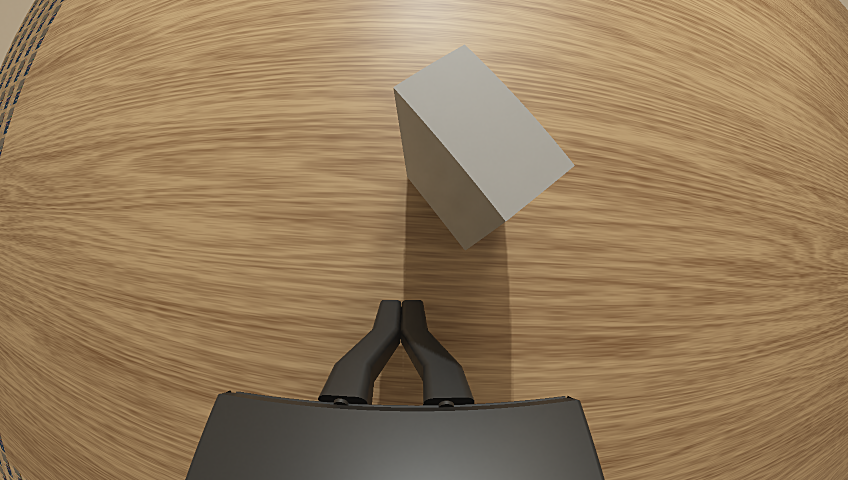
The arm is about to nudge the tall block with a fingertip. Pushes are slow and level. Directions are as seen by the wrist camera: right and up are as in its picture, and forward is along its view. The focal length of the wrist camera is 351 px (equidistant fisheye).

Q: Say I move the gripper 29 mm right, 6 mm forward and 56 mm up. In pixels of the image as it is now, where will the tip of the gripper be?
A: (462, 189)

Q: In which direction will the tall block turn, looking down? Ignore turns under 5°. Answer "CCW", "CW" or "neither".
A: CCW
